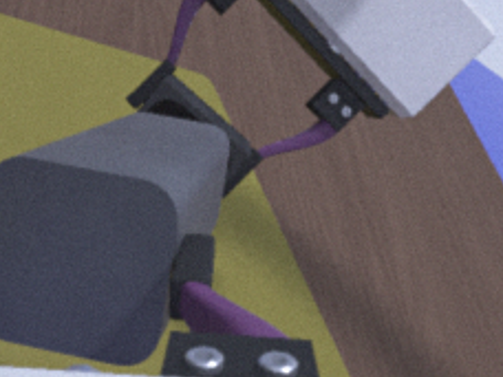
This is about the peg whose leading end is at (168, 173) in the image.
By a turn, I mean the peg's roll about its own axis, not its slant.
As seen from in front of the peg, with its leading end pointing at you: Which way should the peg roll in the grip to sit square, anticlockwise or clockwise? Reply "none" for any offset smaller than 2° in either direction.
clockwise
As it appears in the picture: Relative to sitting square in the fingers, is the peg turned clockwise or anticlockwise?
clockwise
